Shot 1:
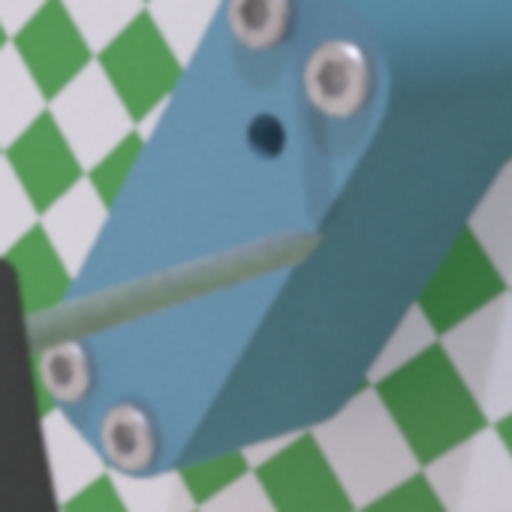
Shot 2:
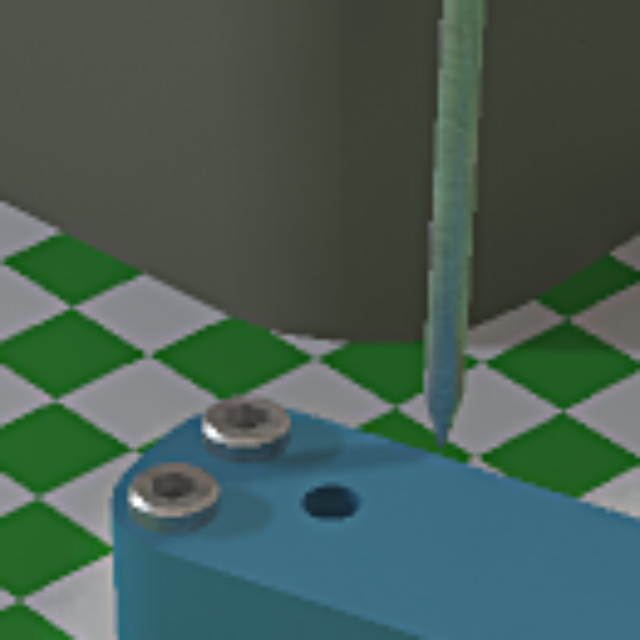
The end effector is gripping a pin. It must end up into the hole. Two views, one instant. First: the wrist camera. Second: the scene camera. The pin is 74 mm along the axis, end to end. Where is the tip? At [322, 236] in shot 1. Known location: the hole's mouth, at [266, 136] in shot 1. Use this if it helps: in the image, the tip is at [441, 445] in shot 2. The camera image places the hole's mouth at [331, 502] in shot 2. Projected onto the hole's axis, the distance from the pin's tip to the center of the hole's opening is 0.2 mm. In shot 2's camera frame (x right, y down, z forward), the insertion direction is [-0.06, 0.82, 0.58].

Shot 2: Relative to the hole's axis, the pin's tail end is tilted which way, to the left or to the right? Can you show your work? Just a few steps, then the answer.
Tip at [441, 445]
30 mm back along its center line: [459, 82]
If it were straight, that would be at [439, 96]
The difference has a component of 20.2 px to the right
At about 14.25 px/mm, that's 20.2 / 14.25 = 1.4 mm
Its tail end leans asin(1.4 / 30) = 3° that way, so its tip points to the left
Final answer: Right
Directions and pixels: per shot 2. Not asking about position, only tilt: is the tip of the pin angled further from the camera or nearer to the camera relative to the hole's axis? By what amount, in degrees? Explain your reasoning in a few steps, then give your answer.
If it were straight, the pin would be seen about 55° from end-on
It's seen about 59° from end-on
Its tail end leans 59 - 55 = 4° further from the camera, so its tip points nearer to the camera
Final answer: Nearer, 4°
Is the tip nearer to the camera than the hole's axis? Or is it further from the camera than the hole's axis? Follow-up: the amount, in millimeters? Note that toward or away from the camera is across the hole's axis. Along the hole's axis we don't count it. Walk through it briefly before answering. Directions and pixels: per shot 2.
Shot 2: tip at [441, 445], hole at [331, 502]
Shot 1: tip at [322, 236], hole at [266, 136]
Let g be the gap along the axis, d the offset away from shot 2's camera, and s the offset to the right in shot 2
s ≈ 8.0 mm
In shot 2 it looks 4.0 mm out along the axis: 0.81 g + 0.58 d - 0.01 s = 4.0
In shot 1 it looks -3.5 mm out along the axis: 0.62 g - 0.76 d + 0.2 s = -3.5
Solving: g = 0.1 mm, d = 6.8 mm
Final answer: Further, 6.8 mm
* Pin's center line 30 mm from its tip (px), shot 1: [109, 308]
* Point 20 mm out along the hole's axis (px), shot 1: [116, 159]
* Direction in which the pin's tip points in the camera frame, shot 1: [0.71, -0.18, 0.68]
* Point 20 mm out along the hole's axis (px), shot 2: [327, 270]
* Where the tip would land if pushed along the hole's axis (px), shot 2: [441, 447]
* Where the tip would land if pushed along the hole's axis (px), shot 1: [323, 236]
